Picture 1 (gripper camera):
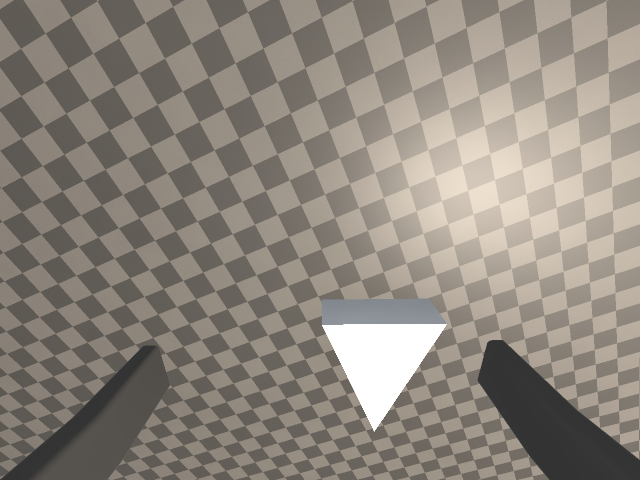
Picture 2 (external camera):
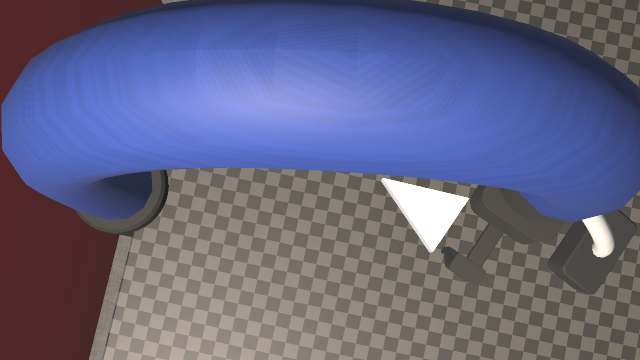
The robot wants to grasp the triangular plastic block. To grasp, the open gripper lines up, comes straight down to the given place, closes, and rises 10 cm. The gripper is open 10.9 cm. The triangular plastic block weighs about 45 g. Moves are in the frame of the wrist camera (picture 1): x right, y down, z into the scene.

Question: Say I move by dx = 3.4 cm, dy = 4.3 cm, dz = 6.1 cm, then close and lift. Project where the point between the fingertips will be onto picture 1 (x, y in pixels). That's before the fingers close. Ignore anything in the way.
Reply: (380, 386)

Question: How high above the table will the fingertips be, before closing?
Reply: 1.3 cm

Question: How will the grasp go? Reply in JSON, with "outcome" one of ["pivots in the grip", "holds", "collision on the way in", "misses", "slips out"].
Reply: {"outcome": "holds"}

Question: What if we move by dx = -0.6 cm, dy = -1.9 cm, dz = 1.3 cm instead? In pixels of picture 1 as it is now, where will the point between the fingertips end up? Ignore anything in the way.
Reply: (307, 300)

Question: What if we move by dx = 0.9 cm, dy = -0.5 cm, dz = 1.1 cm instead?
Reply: (346, 337)

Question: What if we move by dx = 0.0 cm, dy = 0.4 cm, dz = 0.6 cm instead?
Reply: (322, 366)

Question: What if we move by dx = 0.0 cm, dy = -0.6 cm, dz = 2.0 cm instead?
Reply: (322, 326)

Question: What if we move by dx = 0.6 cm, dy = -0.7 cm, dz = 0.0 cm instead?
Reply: (339, 343)

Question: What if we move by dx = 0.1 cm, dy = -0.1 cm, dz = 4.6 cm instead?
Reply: (324, 319)

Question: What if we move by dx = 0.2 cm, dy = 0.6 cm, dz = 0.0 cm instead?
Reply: (328, 380)

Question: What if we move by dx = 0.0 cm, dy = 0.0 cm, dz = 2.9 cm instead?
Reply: (323, 333)
